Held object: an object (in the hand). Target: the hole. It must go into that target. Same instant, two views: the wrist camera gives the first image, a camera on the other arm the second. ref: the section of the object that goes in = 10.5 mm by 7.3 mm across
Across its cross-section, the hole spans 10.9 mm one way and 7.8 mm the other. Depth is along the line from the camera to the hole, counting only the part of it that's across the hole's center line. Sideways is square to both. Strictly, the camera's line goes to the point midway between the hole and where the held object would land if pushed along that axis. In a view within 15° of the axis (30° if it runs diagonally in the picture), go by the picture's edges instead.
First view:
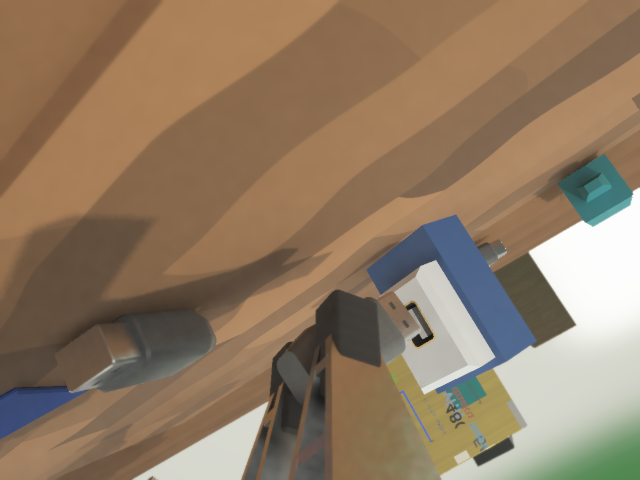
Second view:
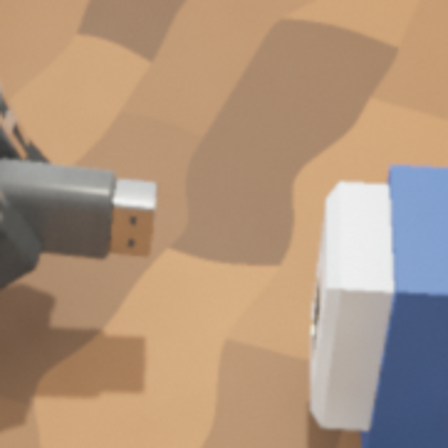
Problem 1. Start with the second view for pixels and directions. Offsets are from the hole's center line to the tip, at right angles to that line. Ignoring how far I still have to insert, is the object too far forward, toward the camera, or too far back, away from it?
It's too far back.
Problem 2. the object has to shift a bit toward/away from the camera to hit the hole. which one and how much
toward, 15.8 mm
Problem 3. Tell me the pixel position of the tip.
[154, 220]
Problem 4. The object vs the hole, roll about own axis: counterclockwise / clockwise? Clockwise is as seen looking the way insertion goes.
Counterclockwise
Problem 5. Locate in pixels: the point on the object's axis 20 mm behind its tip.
[29, 207]
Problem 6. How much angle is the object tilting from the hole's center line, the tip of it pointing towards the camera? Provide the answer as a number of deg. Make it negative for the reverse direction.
-2.9
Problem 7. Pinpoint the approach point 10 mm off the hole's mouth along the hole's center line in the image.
[249, 309]
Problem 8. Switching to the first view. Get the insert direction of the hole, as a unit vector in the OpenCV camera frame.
[0.71, -0.20, 0.67]
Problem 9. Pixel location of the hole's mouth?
[415, 324]
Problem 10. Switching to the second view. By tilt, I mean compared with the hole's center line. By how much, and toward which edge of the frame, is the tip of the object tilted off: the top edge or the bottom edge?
2.5° toward the bottom edge
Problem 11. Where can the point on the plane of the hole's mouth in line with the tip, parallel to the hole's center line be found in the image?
[316, 230]
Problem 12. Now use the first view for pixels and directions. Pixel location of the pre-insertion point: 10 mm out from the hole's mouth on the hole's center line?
[391, 336]
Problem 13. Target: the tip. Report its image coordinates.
[398, 317]
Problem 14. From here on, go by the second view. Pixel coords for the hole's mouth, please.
[316, 314]
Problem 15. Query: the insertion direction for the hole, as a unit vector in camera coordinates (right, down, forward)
[1.00, 0.06, -0.04]
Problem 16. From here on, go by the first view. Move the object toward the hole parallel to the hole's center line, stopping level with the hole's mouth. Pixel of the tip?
[464, 286]
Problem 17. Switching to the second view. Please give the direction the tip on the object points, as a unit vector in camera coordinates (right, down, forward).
[0.99, 0.11, 0.01]
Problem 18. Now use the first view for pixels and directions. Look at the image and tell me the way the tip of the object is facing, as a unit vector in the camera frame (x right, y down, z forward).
[0.68, -0.26, 0.68]
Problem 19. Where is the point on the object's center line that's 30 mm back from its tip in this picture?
[299, 376]
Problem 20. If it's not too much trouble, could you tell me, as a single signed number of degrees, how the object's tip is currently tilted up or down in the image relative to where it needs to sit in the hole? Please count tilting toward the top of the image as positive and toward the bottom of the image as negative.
+3.8°
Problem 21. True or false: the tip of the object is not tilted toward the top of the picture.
False
